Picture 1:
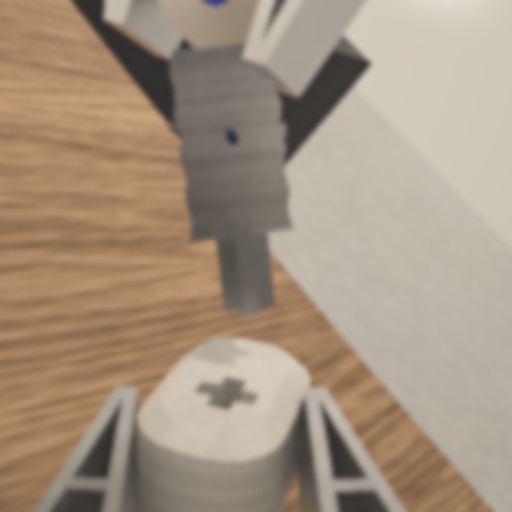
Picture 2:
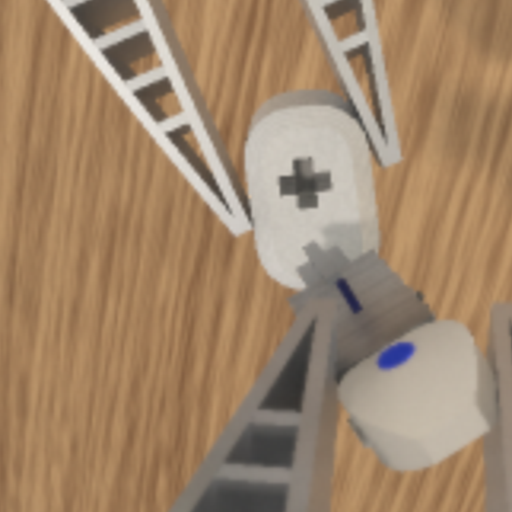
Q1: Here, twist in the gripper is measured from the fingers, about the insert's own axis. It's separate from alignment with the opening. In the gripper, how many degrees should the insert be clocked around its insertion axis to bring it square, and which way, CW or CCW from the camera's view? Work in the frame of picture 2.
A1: 29.1° CW

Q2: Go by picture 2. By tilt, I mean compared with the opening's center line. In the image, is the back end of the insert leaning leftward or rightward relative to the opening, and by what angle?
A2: Rightward, 11.5°

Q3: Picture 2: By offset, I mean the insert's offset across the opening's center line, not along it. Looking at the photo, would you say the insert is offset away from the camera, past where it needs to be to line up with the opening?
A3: Yes

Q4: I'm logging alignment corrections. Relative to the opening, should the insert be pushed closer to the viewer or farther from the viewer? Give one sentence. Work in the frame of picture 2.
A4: It should be pushed closer to the viewer.

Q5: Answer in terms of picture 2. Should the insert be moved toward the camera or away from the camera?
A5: toward the camera

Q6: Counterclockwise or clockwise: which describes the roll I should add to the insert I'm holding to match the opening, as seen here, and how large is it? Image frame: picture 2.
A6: Clockwise, 21.6°.

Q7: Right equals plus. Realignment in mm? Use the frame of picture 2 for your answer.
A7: -1.0 mm

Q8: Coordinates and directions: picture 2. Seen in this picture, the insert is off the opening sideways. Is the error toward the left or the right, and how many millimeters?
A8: Toward the right, 1.0 mm
